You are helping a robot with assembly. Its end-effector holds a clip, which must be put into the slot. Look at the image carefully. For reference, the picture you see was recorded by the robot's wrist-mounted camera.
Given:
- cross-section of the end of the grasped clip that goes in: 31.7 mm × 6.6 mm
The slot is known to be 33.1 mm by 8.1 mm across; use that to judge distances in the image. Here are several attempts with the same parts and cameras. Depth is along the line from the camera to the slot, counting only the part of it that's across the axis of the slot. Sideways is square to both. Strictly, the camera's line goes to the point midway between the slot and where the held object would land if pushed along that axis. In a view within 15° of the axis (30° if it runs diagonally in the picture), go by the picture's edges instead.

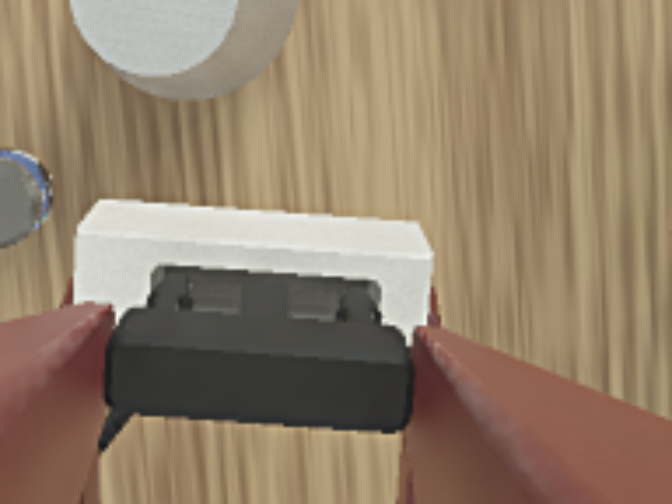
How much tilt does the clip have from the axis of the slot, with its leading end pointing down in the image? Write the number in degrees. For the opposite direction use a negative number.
0

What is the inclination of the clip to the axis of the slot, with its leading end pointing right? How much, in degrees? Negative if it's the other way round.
0

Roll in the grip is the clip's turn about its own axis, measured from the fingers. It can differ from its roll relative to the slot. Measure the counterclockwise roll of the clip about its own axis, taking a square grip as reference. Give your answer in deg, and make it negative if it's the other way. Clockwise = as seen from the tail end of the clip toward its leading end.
0

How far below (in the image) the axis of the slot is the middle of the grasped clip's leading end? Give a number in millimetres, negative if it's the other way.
0.0

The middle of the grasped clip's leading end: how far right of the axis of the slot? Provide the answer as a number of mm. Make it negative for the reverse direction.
0.0

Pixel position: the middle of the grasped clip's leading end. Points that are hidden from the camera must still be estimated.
(264, 303)

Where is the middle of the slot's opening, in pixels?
(265, 299)

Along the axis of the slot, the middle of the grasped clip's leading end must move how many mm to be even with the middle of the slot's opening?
Can't tell exactly when looking along the axis: probably 0 to 9 mm. A look from the side would settle it.

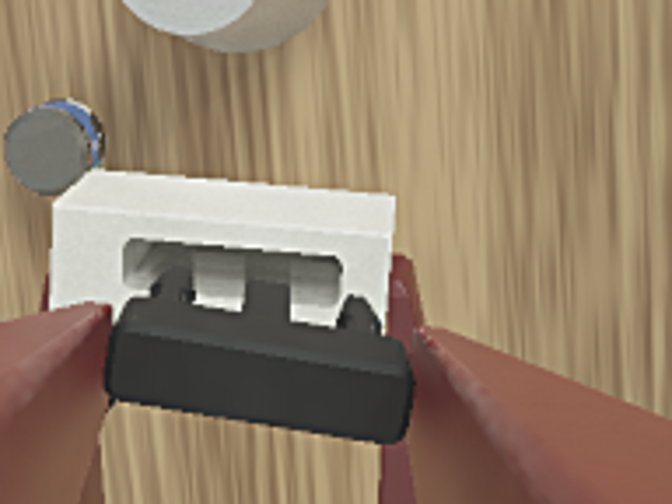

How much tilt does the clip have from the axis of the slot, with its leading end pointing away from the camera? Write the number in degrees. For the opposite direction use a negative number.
4

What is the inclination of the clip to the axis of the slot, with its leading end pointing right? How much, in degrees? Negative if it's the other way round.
-3

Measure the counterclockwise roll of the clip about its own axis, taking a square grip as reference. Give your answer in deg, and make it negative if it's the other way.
-5

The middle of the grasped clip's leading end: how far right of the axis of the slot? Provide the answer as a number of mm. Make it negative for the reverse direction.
6.2

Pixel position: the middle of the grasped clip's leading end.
(264, 303)

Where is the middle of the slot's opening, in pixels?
(231, 272)

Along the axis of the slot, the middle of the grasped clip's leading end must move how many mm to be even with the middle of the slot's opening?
12.8 mm
